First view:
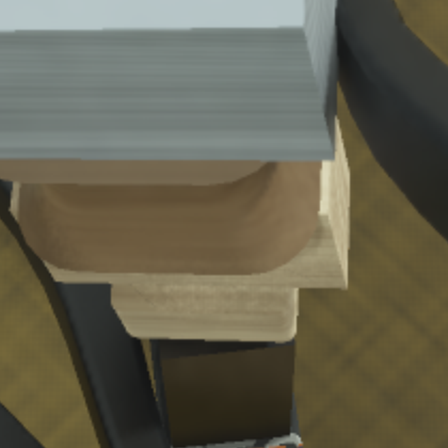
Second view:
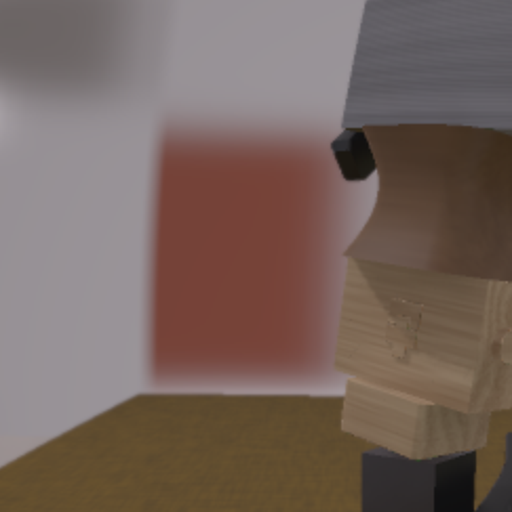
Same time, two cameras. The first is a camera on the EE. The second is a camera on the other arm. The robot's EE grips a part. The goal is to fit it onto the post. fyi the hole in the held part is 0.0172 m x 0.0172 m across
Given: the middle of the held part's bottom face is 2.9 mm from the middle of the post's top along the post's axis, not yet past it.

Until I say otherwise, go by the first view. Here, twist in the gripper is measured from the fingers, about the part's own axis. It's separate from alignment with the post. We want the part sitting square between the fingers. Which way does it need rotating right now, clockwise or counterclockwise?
It needs rotating counterclockwise, by 11°.
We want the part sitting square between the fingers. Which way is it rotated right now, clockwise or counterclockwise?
Right now it's rotated clockwise, by 11°.
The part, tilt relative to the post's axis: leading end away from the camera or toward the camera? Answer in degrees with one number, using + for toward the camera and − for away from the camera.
0
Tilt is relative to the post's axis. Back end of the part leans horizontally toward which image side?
Left
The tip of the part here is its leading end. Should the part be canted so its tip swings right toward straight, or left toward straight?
Left
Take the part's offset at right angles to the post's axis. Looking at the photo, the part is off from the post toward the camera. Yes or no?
No
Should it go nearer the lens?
Yes
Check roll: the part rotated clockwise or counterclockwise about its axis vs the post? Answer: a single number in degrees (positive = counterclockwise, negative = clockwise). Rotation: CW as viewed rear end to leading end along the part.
-11
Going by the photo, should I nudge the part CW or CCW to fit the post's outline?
Nudge it 11° CCW.
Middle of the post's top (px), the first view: x=219, y=288
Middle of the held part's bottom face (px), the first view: x=215, y=258
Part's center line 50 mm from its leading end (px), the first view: x=141, y=83
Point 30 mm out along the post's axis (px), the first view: x=214, y=193
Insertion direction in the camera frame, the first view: [0.10, 0.50, 0.86]
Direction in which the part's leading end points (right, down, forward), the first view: [0.23, 0.49, 0.84]
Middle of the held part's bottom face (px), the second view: x=413, y=438
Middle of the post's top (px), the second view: x=419, y=451
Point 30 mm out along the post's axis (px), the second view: x=425, y=297
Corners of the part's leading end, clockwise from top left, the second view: x=337, y=429, x=411, y=420, x=488, y=447, x=416, y=461
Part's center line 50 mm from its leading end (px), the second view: x=453, y=177
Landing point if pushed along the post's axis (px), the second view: x=412, y=453
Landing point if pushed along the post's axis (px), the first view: x=215, y=267
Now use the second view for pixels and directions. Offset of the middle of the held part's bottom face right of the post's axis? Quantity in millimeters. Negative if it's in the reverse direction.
-1
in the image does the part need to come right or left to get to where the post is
right
